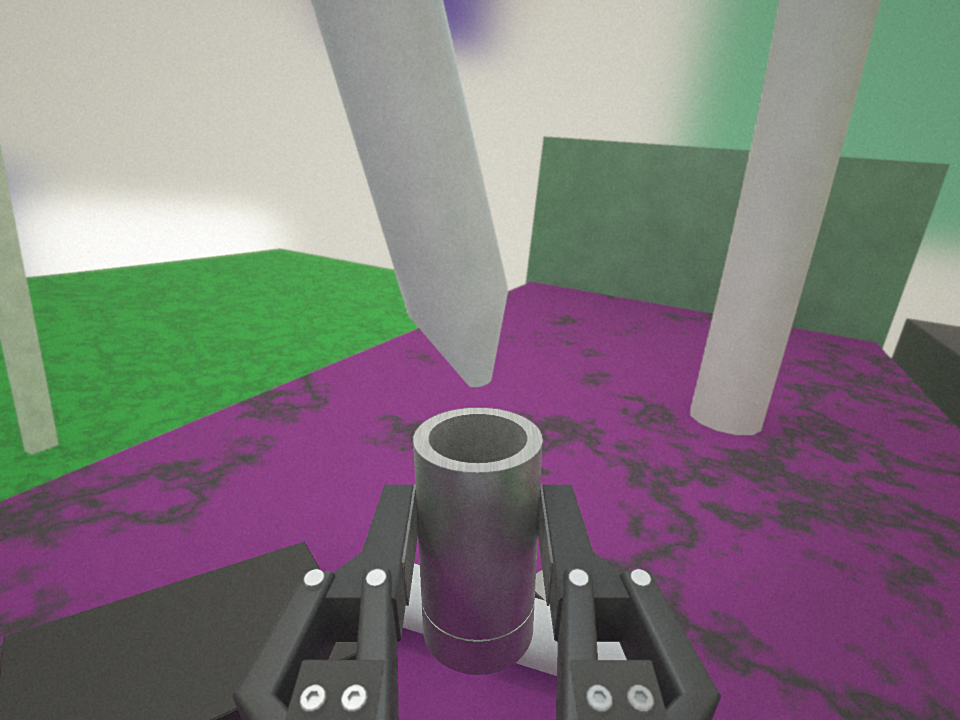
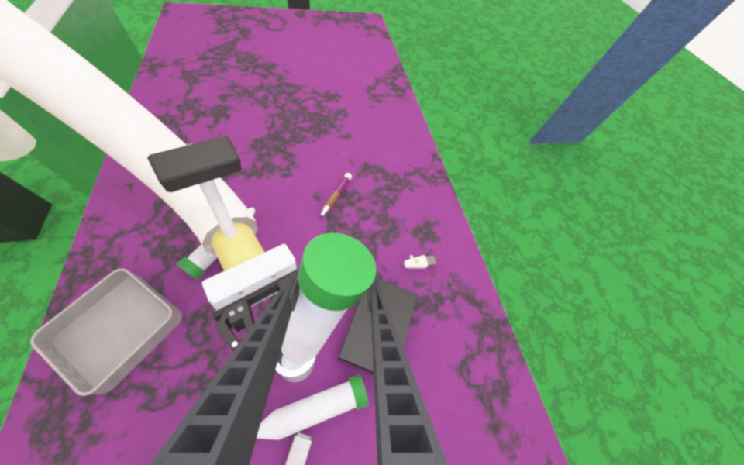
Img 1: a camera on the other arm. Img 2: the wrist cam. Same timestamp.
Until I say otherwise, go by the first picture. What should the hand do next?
Swing the held test tube's rear end 14° right and 2° away from the camera, pivoting on its tip. Move the held test tube 0.05 cm left and 0.52 cm toward the camera. Then push it straight in.

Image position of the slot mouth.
x=477, y=436

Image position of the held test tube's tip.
x=479, y=381

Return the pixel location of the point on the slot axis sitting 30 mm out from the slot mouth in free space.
x=477, y=339

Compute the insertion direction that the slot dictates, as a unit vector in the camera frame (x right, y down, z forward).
[0.00, 0.93, 0.36]

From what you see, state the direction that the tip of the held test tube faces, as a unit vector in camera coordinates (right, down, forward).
[0.23, 0.89, 0.39]

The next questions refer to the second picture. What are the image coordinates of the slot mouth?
x=293, y=351

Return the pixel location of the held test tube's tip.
x=295, y=354

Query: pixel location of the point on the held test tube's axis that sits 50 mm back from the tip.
x=307, y=330

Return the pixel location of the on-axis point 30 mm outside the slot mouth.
x=292, y=344

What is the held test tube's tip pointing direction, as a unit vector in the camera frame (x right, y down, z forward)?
[-0.33, 0.65, 0.69]

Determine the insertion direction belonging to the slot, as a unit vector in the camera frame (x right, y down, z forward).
[-0.17, 0.54, 0.82]

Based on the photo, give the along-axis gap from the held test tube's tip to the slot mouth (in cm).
1.54 cm

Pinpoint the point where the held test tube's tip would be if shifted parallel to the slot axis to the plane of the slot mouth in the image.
x=296, y=357

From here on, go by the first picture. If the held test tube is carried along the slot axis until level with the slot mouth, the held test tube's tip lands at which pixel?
x=479, y=428

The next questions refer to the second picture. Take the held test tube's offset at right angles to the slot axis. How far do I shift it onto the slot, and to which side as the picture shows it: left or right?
2.5 mm to the left

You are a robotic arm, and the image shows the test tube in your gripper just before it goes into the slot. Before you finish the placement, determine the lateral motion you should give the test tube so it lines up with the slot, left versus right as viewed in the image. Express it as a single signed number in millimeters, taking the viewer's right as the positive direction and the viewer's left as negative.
-2.5 mm
